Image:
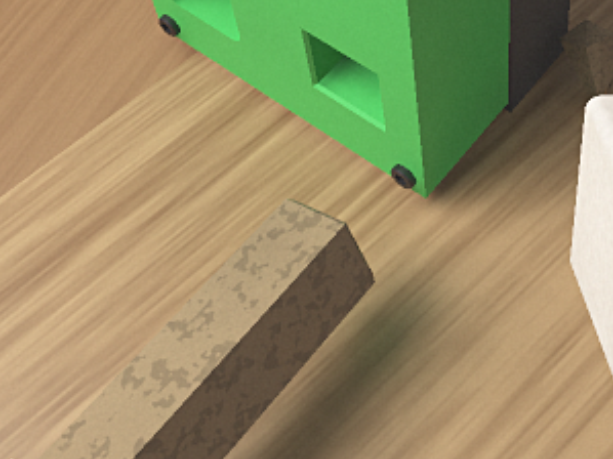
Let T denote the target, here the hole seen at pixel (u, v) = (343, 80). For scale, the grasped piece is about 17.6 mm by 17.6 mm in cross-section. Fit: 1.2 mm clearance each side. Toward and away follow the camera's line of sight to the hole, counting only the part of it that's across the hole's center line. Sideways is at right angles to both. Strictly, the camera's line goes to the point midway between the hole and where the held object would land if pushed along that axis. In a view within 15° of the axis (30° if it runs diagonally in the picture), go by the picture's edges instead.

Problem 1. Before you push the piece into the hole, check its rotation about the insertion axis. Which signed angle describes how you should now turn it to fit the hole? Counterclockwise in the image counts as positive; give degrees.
-21.1°
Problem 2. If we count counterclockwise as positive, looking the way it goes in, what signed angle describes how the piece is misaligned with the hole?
21.1°
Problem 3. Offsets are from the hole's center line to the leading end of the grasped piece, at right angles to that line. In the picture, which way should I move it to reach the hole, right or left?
left
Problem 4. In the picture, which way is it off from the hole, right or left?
right
